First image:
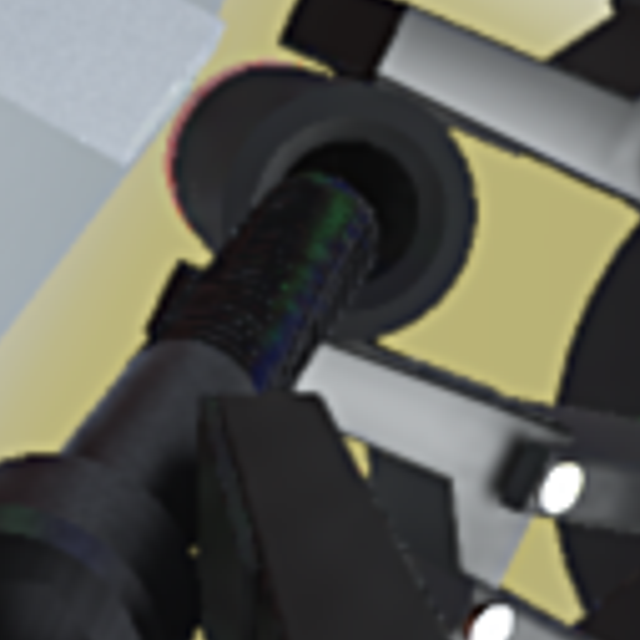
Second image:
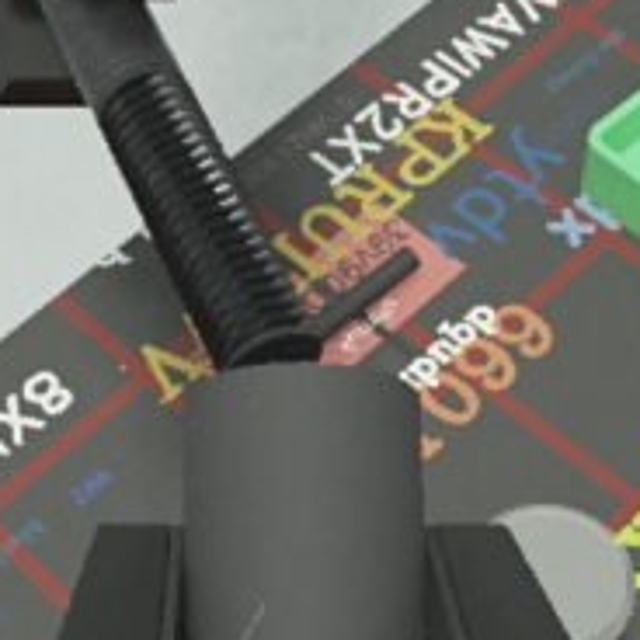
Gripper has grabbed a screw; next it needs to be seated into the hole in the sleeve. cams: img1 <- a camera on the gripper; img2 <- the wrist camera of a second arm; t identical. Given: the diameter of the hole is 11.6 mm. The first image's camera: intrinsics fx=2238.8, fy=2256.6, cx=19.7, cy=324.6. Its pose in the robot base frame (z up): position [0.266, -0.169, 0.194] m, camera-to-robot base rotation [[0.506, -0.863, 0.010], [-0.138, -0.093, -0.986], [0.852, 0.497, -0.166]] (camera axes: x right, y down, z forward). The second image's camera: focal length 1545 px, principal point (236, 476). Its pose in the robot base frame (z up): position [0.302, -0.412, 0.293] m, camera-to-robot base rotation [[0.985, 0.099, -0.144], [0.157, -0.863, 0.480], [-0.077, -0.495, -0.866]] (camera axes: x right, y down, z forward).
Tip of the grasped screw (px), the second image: (274, 367)

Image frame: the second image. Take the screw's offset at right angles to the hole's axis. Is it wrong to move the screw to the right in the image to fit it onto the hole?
No

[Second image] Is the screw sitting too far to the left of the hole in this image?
Yes
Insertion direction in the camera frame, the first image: [-0.03, -0.16, 0.99]
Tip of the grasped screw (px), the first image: (315, 233)
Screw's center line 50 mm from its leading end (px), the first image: (99, 535)
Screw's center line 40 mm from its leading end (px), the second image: (118, 55)
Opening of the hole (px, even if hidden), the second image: (301, 400)
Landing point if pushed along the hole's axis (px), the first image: (307, 227)
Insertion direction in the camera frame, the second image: [0.00, 0.97, -0.25]

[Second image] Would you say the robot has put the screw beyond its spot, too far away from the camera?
Yes

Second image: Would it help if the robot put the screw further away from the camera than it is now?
No
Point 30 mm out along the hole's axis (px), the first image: (431, 266)
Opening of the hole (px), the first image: (349, 215)

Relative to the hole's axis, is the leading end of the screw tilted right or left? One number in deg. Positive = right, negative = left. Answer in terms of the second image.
+22
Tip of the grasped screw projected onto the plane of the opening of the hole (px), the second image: (274, 409)
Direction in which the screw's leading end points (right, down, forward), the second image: [0.37, 0.80, -0.46]
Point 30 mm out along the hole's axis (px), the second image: (297, 78)

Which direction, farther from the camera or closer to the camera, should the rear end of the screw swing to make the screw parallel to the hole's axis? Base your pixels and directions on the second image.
Closer

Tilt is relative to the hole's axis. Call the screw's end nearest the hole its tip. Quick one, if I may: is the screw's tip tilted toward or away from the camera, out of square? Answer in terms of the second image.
Toward
